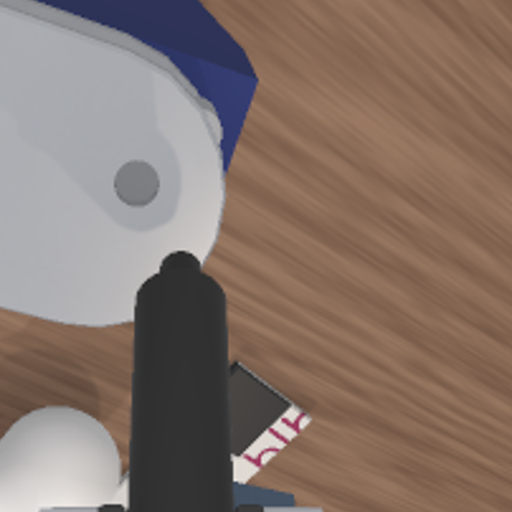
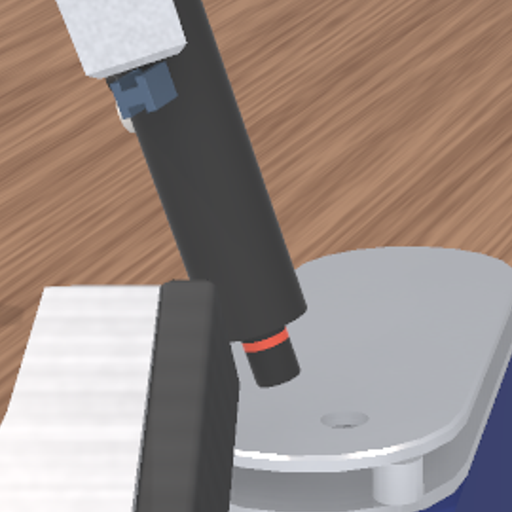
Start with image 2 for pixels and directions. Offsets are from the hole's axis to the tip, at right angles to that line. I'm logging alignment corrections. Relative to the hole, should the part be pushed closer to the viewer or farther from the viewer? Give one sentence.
It should be pushed farther from the viewer.

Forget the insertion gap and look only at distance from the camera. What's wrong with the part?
Too close to the camera.

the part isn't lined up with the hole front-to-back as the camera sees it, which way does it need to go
back, away from the camera

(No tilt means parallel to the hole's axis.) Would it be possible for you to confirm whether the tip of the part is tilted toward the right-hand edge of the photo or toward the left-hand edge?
It is tilted toward the right-hand edge.

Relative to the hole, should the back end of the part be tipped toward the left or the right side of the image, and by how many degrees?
Toward the right side, 16 degrees

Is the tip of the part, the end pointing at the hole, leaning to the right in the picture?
Yes

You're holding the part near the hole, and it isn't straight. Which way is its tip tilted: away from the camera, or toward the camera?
toward

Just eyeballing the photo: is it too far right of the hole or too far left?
It's too far left.
